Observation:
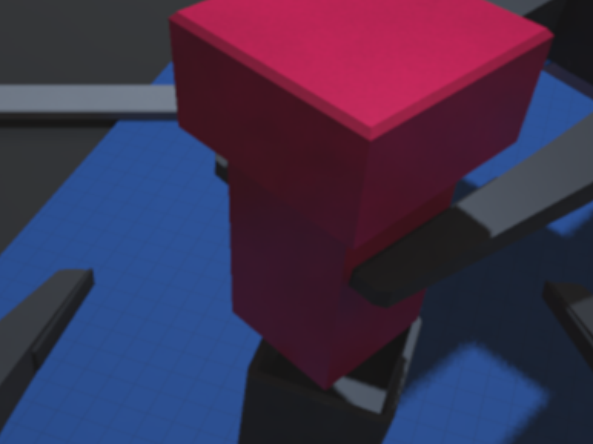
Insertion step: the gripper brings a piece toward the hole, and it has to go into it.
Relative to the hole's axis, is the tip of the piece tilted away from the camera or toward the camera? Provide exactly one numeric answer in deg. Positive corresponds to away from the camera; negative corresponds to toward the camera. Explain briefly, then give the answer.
If it were straight, the piece would be seen about 42° from end-on
It's seen about 43° from end-on
Its tail end leans 43 - 42 = 1° away from the camera, so its tip points toward the camera
Answer: -1
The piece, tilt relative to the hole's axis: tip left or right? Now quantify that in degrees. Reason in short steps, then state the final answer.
Tip at (324, 315)
50 mm back along its center line: (350, 112)
If it were straight, that would be at (375, 119)
The difference has a component of 26.0 px left
At about 5.99 px/mm, that's 26.0 / 5.99 = 4.3 mm
Its tail end leans asin(4.3 / 50) = 5° that way, so its tip points right
Answer: right, 5°
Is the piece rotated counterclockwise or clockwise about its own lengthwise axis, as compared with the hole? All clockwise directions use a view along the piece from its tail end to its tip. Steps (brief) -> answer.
Across its tip, its midline runs from (279, 280) to (373, 353)
Matched to the hole, that would run from (262, 299) to (388, 333)
So it's rolled about 28° clockwise
Answer: clockwise
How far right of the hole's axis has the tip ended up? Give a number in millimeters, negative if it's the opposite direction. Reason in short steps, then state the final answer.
Tip at (324, 315), hole at (338, 343)
Gap along the axis ≈ 6.9 mm
Pushed straight in, it lands at (319, 335)
Its miss has a component of 20.6 px left
Scale that way ≈ 4.32 px/mm
Offset = 20.6 / 4.32 = 4.8 mm
Answer: -4.8
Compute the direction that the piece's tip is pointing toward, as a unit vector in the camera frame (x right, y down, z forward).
[-0.03, 0.60, 0.80]
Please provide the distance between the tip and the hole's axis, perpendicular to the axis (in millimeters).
4.9 mm
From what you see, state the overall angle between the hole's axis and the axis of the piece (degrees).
5°
